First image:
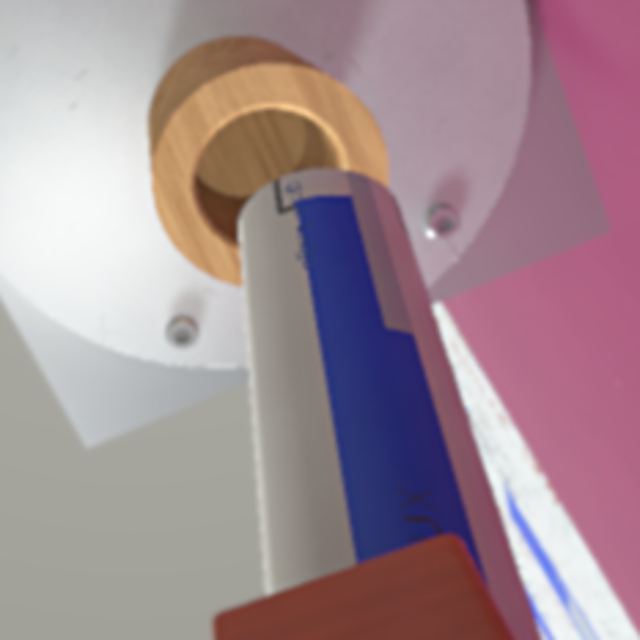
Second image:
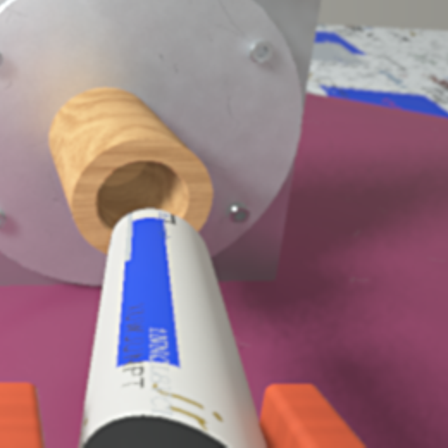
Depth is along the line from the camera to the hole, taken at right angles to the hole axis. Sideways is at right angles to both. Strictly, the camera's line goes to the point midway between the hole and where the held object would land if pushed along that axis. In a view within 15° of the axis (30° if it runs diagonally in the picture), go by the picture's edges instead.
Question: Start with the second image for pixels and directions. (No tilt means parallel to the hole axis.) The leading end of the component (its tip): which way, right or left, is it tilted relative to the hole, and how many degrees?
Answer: Right, 11°

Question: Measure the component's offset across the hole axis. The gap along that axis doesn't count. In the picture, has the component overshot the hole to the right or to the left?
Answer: It has overshot to the left.

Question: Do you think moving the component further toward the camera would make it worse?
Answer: No

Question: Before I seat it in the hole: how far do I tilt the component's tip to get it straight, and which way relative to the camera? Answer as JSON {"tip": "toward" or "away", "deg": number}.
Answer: {"tip": "toward", "deg": 23}
